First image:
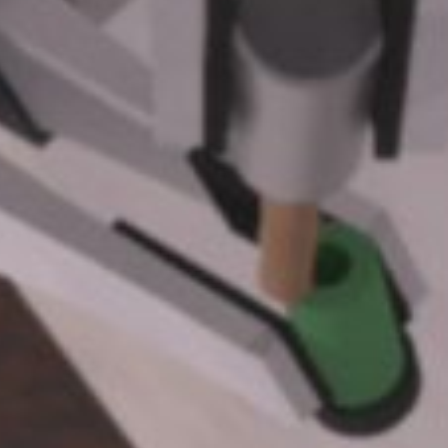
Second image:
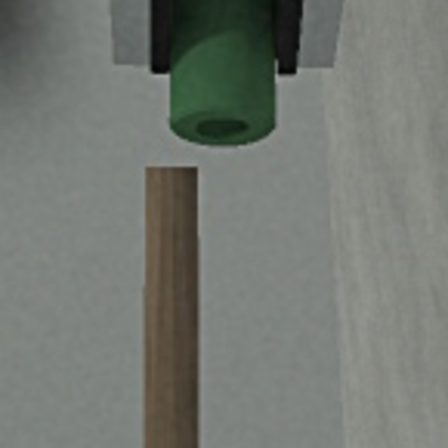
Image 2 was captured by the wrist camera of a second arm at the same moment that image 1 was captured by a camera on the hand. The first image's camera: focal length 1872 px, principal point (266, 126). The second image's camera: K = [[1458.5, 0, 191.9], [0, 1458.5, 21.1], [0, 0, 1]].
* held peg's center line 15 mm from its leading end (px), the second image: (171, 319)
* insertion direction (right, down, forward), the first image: [0.19, 0.57, 0.80]
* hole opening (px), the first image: (325, 264)
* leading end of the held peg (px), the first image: (284, 277)
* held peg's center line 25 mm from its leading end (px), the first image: (293, 181)
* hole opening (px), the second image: (222, 128)

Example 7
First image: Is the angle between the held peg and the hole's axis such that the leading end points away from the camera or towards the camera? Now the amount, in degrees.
away, 13°

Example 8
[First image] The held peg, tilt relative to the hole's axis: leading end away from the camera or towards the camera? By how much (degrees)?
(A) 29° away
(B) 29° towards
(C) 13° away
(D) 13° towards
C
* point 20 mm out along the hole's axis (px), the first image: (291, 158)
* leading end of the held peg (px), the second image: (171, 168)
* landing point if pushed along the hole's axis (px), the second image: (172, 128)
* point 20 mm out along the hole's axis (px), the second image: (222, 321)
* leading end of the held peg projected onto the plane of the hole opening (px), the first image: (291, 298)

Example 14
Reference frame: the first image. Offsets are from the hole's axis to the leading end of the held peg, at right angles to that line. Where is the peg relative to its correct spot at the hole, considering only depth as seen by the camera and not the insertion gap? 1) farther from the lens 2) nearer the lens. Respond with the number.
2
